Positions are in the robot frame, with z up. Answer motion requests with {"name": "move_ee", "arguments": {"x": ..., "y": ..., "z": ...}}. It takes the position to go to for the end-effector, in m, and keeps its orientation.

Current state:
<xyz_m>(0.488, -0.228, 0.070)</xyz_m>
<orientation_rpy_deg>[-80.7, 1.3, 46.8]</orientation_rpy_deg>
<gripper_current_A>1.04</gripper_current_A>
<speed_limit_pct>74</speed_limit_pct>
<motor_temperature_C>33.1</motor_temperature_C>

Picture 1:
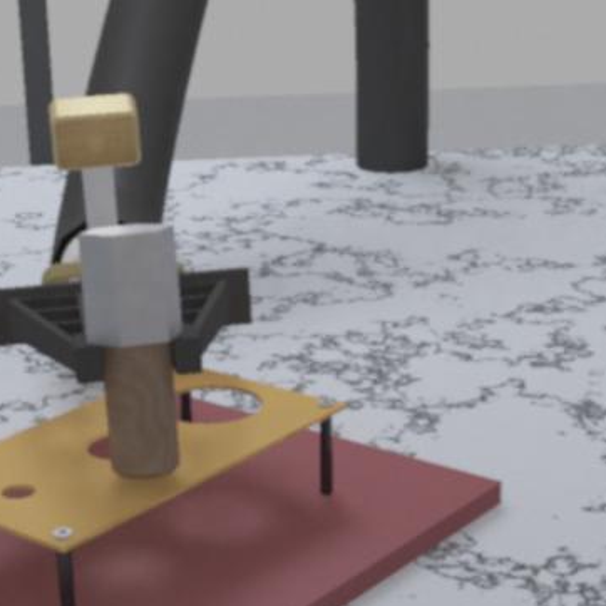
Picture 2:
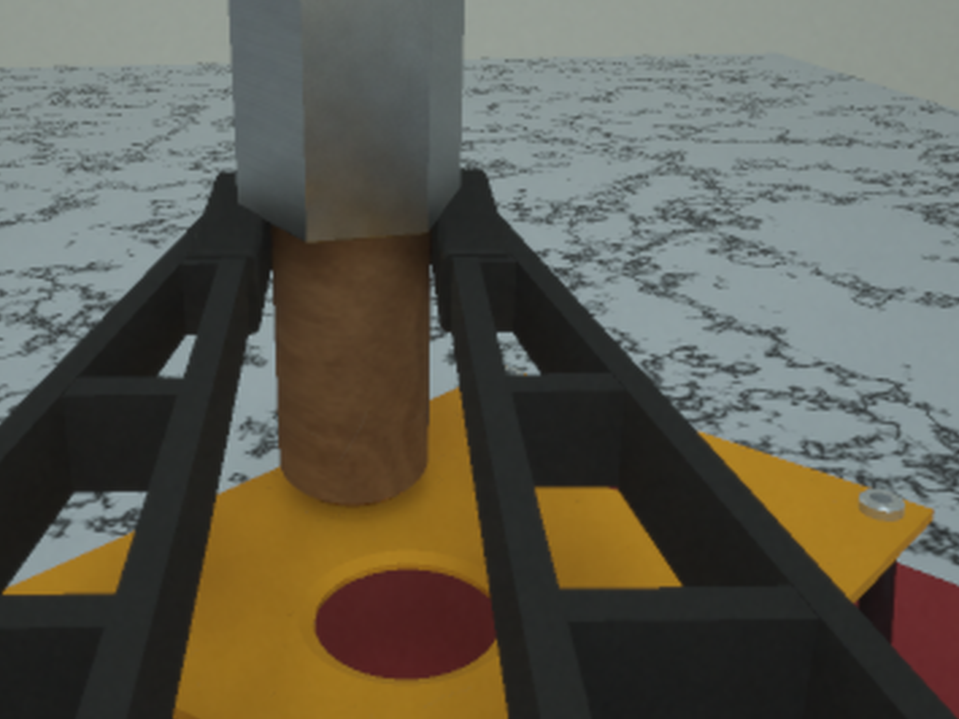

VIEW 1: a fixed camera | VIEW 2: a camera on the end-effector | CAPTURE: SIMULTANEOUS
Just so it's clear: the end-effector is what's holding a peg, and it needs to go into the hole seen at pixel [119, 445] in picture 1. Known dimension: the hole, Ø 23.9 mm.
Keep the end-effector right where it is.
{"name": "move_ee", "arguments": {"x": 0.488, "y": -0.228, "z": 0.070}}

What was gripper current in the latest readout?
1.04 A
